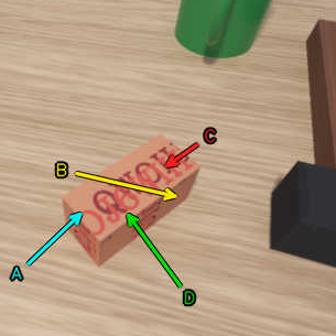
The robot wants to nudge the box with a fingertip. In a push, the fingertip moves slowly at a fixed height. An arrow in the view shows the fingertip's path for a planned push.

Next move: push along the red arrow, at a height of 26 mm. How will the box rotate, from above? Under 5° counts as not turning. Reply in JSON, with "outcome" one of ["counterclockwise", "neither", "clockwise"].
{"outcome": "neither"}

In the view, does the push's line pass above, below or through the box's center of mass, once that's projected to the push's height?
Through it

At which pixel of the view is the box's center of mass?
(130, 198)

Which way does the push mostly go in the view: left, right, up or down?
left
